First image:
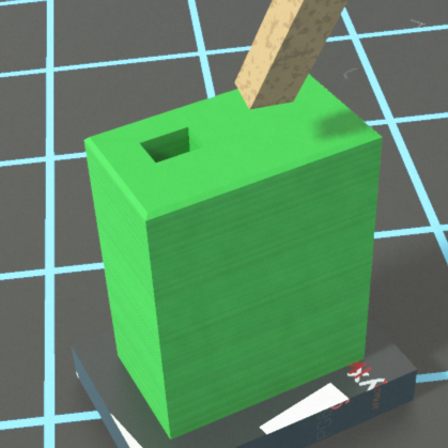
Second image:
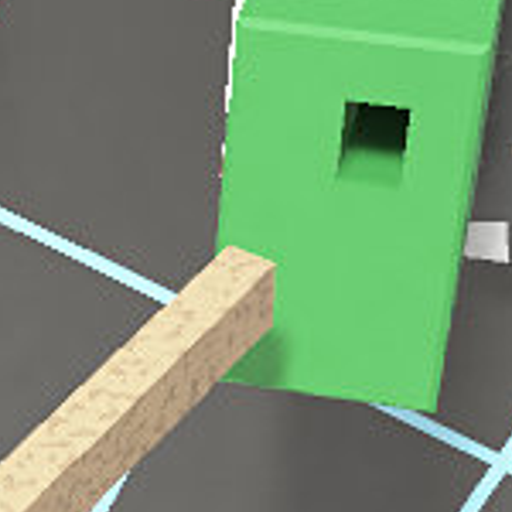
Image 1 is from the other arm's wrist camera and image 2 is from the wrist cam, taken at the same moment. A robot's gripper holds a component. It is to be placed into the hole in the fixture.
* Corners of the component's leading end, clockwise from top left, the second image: [228, 245], [275, 263], [273, 324], [227, 306]

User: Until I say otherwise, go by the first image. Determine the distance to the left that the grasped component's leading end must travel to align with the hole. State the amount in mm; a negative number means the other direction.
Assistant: 13.8

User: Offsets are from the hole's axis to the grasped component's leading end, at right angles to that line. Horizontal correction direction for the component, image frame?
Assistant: left
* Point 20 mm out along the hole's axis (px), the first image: [161, 24]
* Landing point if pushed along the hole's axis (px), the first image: [264, 151]

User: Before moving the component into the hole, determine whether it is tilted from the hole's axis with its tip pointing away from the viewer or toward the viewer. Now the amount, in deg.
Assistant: 16° away

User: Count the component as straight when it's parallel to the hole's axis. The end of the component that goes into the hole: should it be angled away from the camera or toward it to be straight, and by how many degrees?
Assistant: Toward the camera, 16°
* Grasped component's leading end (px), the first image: [264, 92]
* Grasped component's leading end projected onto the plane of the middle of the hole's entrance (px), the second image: [267, 237]
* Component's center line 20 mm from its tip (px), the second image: [130, 404]
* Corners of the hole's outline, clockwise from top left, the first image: [139, 143], [188, 126], [205, 146], [155, 163]
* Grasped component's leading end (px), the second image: [251, 285]
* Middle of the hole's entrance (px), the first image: [172, 144]
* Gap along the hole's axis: 10.2 mm
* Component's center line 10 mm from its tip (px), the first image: [289, 42]
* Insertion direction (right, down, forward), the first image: [0.07, 0.72, 0.69]
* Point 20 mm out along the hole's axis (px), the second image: [346, 239]

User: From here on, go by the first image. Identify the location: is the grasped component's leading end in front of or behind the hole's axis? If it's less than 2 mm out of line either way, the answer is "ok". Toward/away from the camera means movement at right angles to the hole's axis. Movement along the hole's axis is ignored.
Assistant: In front

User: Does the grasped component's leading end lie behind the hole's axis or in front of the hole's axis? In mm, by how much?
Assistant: 3.2 mm in front
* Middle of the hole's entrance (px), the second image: [372, 145]
